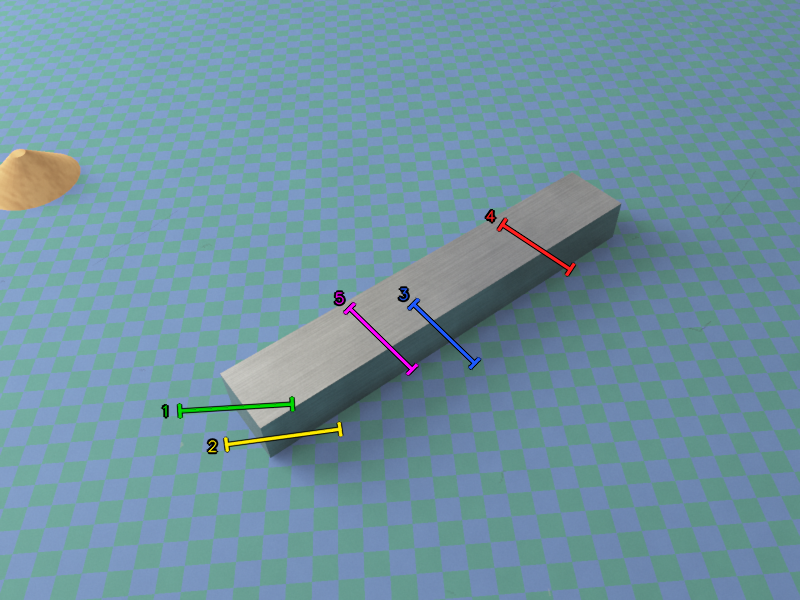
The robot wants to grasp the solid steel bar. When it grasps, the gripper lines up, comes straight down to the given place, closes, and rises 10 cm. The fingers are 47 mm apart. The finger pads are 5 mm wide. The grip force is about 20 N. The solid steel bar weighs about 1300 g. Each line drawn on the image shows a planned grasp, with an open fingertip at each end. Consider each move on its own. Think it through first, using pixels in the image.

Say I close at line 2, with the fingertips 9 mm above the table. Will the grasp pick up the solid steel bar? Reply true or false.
Open fingertips: [226, 444] and [339, 429]
Way in: clear.
The fingers overlap it by 15 mm from their tips.
They meet a corner or a slope.
That's too steep for friction to hold.
Answer: false

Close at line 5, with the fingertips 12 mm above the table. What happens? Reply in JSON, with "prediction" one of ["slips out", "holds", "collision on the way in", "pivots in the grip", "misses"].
Open fingertips: [349, 308] and [412, 369]
Way in: clear.
The fingers overlap it by 11 mm from their tips.
Width at the pads: 33 mm
Once gripped, the pads press on it head-on.
Weight: about 1300 g
Center of mass: [440, 296], 38 mm horizontally from the middle of where it's gripped
That's more twist than the pads can resist.
Answer: {"prediction": "pivots in the grip"}
